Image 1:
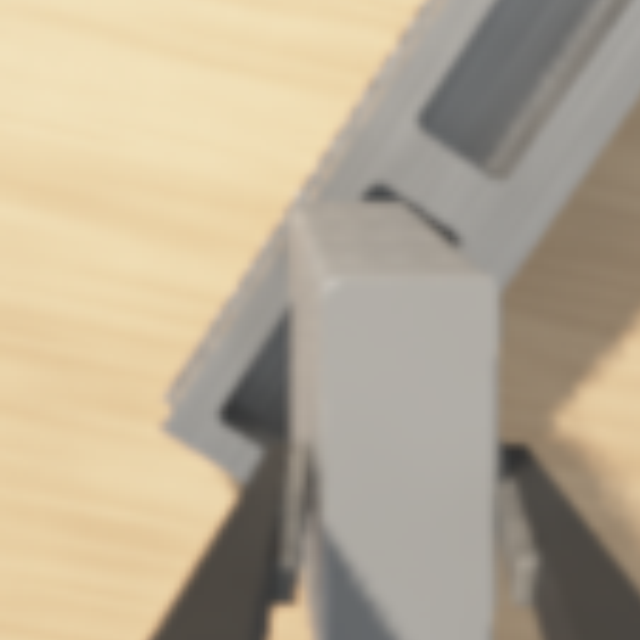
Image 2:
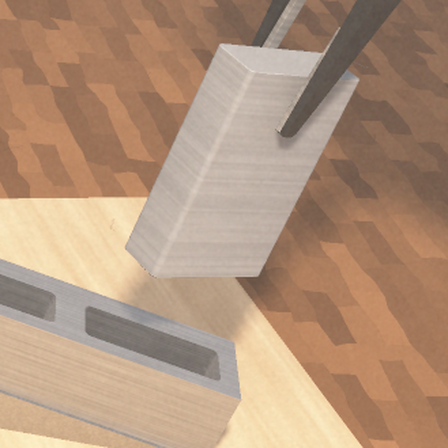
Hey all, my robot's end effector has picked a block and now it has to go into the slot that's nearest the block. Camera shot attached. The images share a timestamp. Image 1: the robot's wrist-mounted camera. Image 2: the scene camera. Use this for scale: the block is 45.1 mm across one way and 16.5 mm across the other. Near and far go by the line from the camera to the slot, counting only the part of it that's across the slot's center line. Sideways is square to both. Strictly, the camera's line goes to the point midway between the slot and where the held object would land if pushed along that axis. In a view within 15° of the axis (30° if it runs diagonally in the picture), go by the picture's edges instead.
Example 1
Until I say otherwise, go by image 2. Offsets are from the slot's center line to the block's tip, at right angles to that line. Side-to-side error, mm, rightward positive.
-1 mm
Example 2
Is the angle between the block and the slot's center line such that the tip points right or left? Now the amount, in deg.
right, 2°
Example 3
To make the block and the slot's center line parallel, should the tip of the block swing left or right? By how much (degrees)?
left, 2°
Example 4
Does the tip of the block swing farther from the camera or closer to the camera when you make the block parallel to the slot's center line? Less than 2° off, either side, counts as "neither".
farther
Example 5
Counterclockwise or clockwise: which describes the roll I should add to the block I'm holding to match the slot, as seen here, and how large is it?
Clockwise, 34°.
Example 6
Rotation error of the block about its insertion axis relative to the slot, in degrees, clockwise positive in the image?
-34
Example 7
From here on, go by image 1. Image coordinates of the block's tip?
[350, 365]
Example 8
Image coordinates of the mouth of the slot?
[338, 329]
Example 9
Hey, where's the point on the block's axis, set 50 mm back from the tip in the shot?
[387, 459]
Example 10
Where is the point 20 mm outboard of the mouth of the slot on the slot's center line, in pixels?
[340, 352]
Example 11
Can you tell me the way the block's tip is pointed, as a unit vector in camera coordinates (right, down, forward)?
[-0.09, -0.24, 0.97]
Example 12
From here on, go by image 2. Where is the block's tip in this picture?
[192, 262]
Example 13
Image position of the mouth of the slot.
[152, 343]
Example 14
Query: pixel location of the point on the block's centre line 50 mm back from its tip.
[260, 122]
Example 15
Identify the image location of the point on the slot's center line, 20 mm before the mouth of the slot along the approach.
[179, 293]
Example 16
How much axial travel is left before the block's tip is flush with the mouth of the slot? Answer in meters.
0.031 m
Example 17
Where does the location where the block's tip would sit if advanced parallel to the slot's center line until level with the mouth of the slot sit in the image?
[150, 340]
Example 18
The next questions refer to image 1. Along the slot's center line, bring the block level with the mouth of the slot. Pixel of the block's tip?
[346, 329]
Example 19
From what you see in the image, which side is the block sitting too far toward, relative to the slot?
The right
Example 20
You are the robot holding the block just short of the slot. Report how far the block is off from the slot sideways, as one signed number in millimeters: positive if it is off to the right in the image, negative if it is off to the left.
+1 mm
